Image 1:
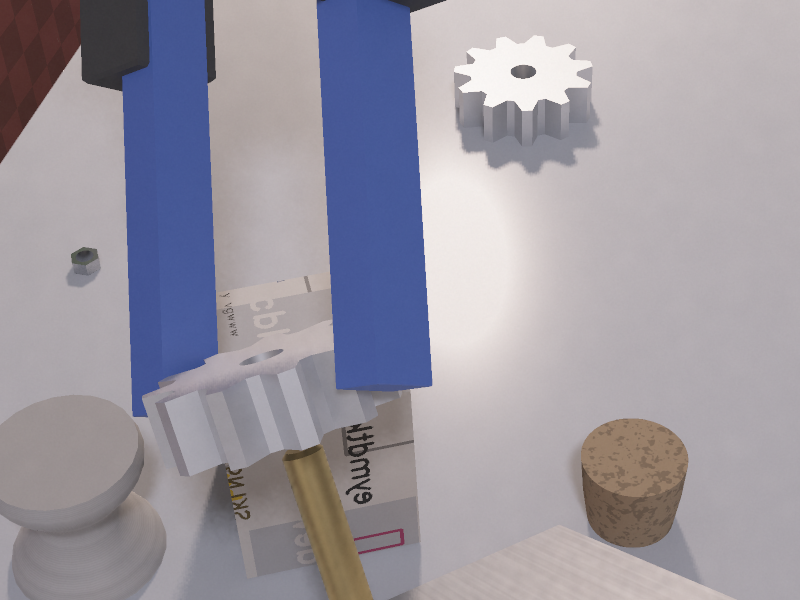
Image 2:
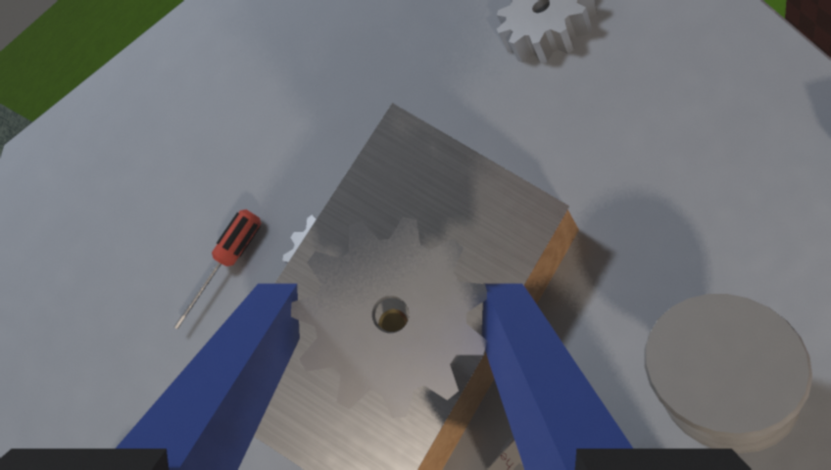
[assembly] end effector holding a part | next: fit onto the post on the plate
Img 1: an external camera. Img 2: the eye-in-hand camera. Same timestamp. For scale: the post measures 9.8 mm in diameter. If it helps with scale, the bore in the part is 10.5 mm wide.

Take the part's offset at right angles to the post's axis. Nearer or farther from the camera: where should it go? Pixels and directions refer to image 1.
farther
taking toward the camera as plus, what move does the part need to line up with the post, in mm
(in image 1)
-2 mm
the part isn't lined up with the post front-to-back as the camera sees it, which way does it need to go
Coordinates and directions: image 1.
back, away from the camera
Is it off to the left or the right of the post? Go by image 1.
left
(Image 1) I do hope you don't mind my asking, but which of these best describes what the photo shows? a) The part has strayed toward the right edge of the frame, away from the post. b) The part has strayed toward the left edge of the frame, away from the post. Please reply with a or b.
b
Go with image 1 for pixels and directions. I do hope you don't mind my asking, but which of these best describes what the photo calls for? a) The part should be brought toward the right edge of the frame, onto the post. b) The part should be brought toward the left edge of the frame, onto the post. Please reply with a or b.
a
